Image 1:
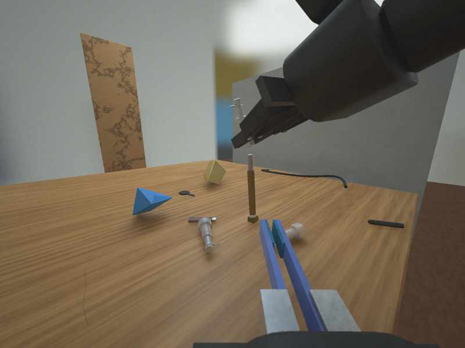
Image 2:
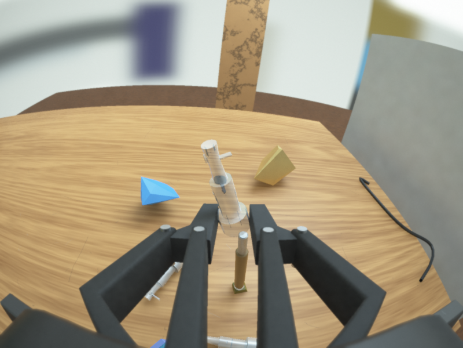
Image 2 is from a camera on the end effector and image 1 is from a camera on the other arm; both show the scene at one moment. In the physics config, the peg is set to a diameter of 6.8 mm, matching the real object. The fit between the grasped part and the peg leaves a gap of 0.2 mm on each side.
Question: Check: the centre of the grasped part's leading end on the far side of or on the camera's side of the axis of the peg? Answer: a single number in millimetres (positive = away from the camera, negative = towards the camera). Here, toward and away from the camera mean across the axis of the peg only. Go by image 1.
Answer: -5.0
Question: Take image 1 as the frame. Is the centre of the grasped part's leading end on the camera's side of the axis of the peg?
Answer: Yes
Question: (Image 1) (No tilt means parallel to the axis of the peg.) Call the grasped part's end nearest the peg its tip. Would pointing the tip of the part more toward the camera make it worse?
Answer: No
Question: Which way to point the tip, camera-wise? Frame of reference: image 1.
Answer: Toward the camera.
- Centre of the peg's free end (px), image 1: (249, 154)
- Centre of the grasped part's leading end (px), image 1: (247, 145)
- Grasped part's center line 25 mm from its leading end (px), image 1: (243, 127)
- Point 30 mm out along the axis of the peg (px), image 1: (248, 131)
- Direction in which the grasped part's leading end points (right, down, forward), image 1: [0.26, 0.87, 0.43]
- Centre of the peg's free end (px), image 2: (243, 234)
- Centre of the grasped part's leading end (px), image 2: (236, 225)
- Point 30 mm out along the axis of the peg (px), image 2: (245, 203)
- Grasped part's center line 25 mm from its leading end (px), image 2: (226, 197)
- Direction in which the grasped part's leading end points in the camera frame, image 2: [0.23, 0.79, 0.58]
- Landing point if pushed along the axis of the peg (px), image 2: (235, 237)
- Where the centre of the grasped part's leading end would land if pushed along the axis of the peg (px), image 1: (248, 155)
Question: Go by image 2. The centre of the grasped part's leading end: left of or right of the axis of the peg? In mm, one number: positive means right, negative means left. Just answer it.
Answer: -5.0
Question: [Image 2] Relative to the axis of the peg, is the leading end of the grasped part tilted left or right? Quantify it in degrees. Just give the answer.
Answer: 13° right
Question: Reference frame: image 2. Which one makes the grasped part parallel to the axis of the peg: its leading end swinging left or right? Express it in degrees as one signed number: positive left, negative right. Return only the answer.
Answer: 13
